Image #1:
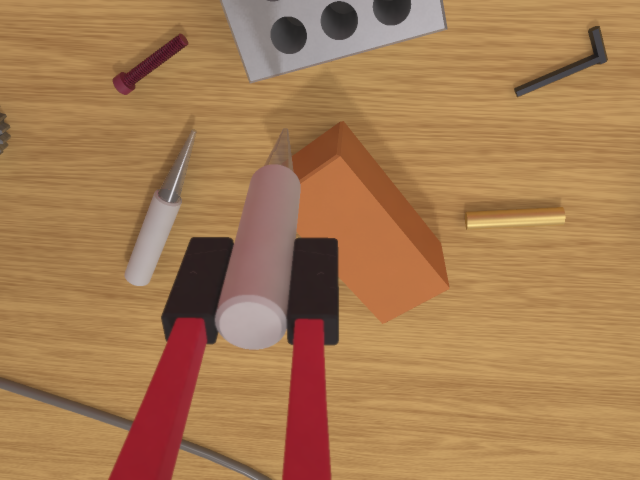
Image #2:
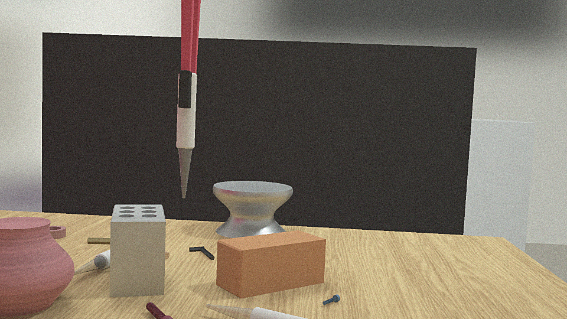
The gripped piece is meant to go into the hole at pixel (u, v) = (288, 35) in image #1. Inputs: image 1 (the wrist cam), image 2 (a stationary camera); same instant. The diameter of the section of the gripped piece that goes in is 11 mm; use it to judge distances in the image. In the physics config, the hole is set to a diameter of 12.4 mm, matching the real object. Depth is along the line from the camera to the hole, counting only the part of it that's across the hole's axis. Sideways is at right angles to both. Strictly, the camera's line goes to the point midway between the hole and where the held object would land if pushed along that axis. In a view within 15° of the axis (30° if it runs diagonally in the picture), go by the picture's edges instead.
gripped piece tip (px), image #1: [285, 131]
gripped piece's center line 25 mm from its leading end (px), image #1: [279, 163]
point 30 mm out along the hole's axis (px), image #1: [277, 61]
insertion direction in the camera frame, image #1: [0.07, -0.55, 0.83]
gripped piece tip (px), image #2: [183, 197]
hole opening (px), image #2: [149, 215]
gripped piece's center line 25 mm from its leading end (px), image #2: [184, 166]
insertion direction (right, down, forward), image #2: [-0.04, 0.99, 0.10]
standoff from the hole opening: 15.9 mm
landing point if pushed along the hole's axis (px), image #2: [183, 217]
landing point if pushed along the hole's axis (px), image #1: [290, 113]
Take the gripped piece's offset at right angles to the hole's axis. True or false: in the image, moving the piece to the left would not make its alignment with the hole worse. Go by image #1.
True
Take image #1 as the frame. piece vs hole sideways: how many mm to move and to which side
9.7 mm, left
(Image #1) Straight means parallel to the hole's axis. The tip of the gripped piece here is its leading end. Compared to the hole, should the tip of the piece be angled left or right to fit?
Right.
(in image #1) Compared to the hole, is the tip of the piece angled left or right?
Left.
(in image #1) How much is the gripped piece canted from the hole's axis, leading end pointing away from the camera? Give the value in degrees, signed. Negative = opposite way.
1
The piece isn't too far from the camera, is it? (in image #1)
Yes, it is.
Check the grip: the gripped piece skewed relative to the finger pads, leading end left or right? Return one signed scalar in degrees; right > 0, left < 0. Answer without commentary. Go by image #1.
0
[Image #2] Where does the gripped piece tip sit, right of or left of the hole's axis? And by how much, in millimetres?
26.7 mm right
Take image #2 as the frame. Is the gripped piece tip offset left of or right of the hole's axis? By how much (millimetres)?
26.7 mm right
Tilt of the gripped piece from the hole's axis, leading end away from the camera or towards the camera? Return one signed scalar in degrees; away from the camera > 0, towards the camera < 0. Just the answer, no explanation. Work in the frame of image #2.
-3
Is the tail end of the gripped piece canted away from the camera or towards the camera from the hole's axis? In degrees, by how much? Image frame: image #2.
3° away
